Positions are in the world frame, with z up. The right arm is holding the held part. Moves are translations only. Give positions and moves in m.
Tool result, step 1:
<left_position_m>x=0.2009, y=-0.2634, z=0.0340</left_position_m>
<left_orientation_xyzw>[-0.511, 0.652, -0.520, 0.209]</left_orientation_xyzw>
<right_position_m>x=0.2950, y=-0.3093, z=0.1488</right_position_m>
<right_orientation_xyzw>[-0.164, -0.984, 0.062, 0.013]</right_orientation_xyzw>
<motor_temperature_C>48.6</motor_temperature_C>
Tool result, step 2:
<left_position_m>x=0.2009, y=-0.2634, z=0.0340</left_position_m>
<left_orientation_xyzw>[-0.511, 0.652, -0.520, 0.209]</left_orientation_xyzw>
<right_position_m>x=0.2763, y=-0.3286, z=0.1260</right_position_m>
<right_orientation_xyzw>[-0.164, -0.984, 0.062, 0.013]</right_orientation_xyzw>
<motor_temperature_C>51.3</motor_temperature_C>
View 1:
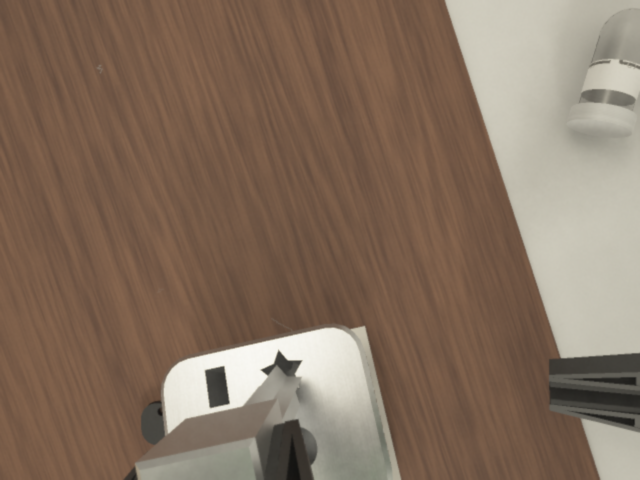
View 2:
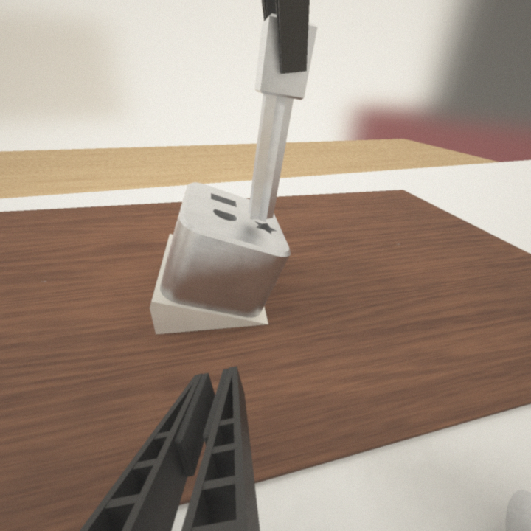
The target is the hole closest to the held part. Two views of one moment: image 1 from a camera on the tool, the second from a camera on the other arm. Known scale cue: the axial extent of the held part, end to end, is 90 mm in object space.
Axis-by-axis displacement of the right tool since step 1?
x=-0.0187, y=-0.0193, z=-0.0228
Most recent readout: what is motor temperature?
51.3 C
